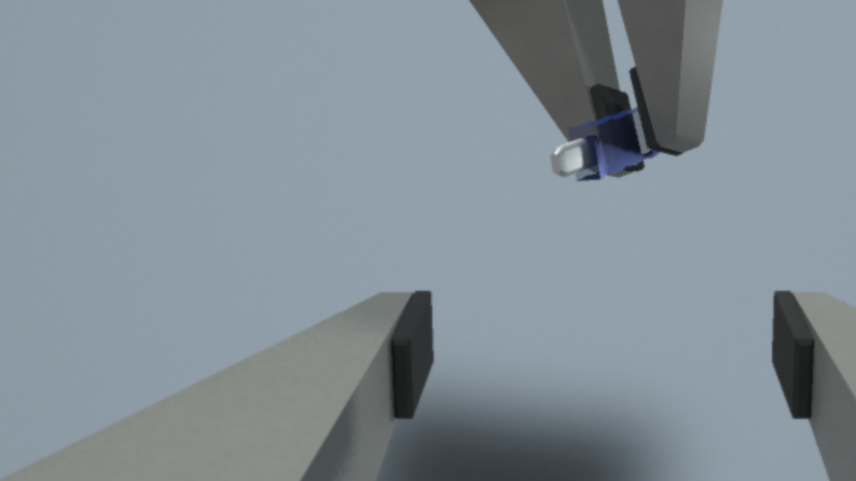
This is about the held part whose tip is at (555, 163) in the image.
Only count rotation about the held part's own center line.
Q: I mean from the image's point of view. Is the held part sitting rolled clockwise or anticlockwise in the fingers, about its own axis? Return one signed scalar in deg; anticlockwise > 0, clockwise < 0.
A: -15
